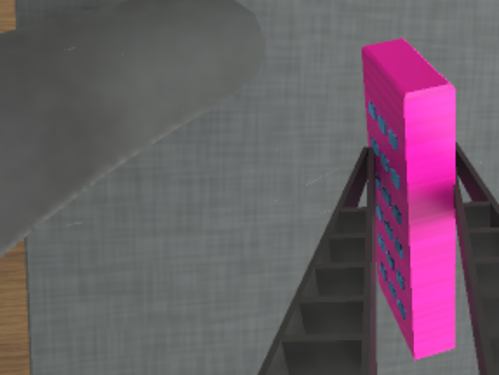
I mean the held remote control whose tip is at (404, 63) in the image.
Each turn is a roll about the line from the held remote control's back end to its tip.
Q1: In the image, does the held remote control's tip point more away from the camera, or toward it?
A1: Toward
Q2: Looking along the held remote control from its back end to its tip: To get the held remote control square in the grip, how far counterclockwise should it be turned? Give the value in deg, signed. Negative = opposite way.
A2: 19.4
